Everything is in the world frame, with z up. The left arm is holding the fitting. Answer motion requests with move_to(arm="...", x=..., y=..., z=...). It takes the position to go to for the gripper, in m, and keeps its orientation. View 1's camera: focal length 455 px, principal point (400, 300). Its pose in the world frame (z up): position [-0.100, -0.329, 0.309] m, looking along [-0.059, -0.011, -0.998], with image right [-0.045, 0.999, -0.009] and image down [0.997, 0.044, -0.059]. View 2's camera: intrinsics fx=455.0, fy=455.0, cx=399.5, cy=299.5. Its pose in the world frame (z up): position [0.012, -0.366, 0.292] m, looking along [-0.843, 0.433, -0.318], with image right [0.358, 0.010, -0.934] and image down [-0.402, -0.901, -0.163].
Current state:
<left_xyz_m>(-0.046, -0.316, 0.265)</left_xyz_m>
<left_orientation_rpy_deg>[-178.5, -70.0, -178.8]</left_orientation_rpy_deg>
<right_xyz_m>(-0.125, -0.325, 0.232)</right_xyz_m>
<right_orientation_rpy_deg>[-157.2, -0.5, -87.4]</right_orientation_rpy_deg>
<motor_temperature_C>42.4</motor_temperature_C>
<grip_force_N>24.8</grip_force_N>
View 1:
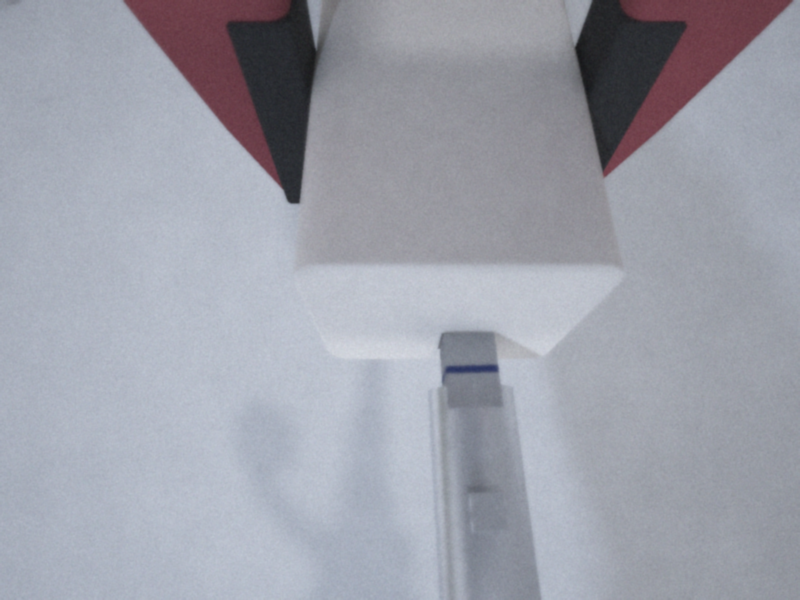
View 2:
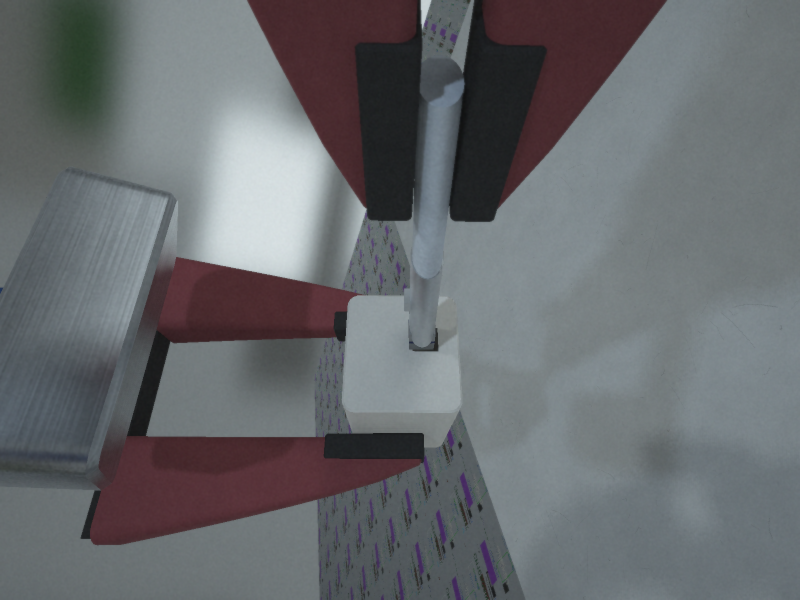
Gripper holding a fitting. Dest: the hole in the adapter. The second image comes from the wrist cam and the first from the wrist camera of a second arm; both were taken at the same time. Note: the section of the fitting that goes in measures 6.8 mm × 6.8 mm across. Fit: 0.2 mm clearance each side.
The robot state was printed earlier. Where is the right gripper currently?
(-0.125, -0.325, 0.232)
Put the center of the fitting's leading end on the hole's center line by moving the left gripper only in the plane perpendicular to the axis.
move_to(arm="left", x=-0.046, y=-0.316, z=0.264)
